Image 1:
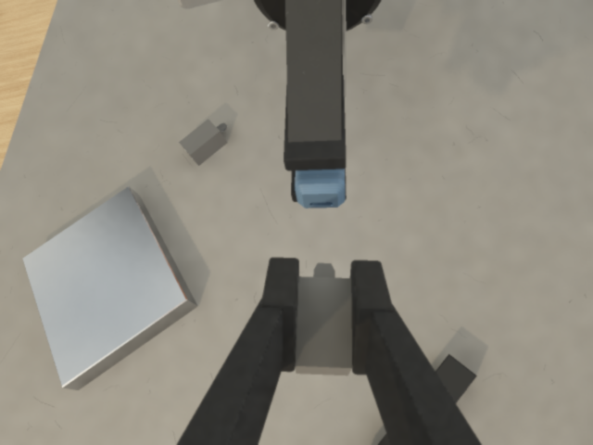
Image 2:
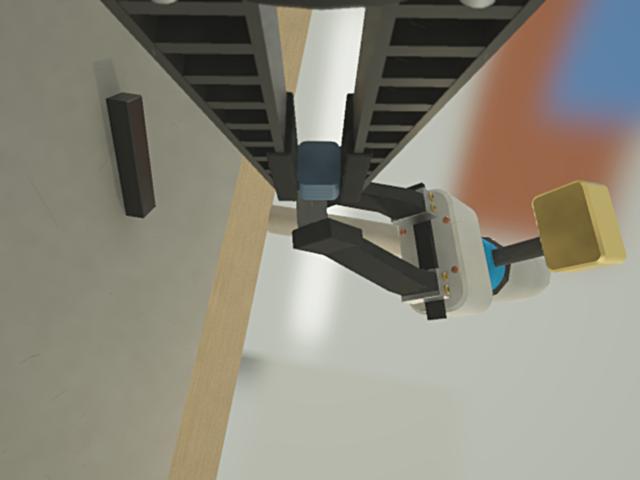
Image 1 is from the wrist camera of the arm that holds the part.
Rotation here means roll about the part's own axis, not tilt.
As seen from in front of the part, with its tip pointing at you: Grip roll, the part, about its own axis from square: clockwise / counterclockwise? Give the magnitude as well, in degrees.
0°
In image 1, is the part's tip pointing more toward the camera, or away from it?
Away
